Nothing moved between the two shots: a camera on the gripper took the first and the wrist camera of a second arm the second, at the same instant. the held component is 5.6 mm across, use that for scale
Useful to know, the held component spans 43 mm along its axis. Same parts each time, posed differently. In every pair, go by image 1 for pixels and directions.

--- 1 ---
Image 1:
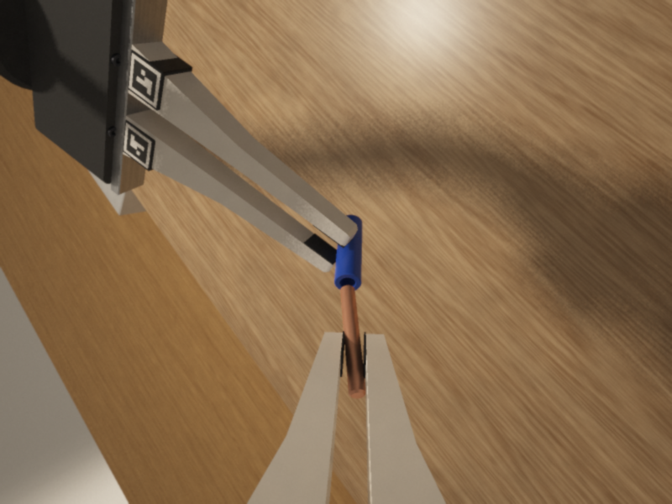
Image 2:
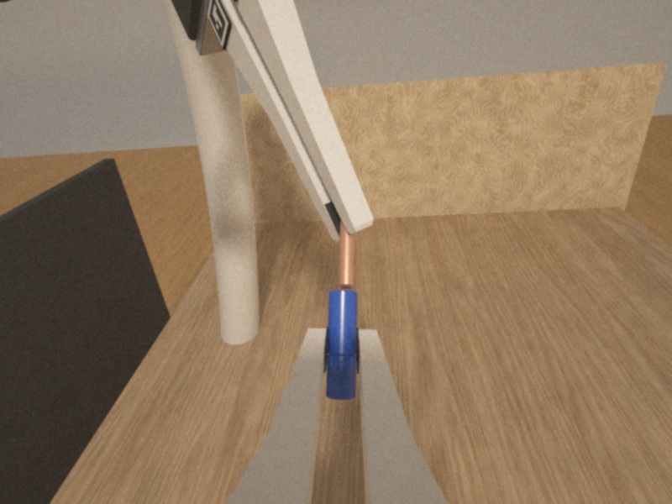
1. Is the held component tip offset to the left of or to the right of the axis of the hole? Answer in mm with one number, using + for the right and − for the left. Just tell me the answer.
0
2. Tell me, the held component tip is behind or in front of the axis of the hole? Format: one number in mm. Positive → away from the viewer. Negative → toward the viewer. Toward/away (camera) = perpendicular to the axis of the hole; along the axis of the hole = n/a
1
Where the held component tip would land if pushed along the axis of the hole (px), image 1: x=347, y=285

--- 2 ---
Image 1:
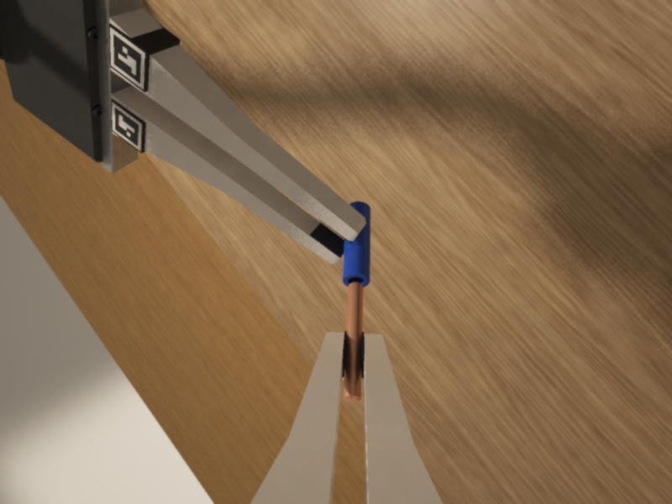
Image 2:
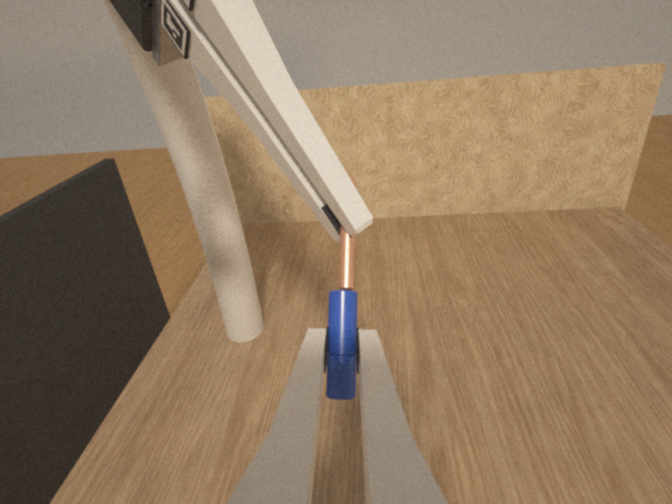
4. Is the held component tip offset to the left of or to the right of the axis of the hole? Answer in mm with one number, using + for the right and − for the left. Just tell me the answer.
0
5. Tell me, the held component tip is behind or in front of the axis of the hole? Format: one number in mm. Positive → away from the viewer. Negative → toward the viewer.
1
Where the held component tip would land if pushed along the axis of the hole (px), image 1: x=355, y=283

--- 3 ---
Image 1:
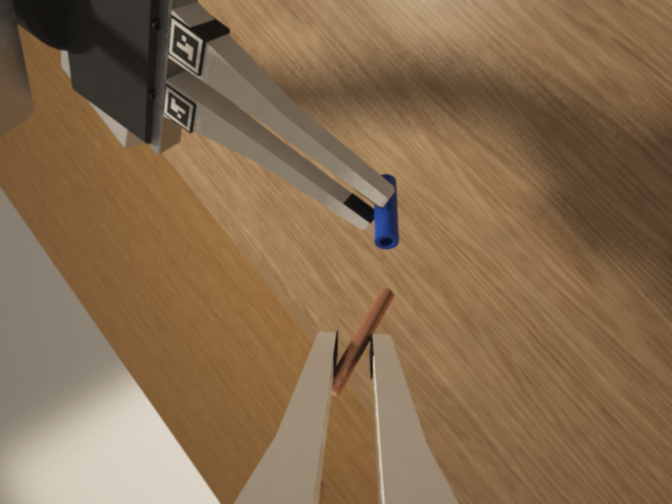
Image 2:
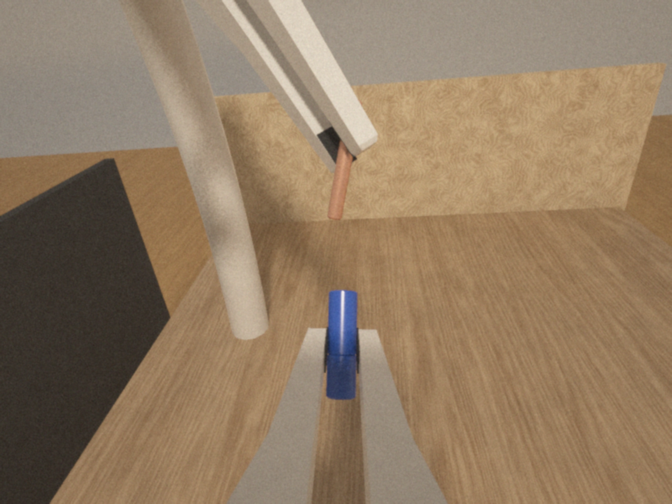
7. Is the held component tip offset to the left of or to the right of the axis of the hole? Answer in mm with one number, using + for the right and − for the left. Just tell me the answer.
0
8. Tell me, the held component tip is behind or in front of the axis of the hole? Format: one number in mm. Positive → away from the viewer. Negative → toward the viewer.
-4
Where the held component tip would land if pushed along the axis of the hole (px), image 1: x=387, y=235
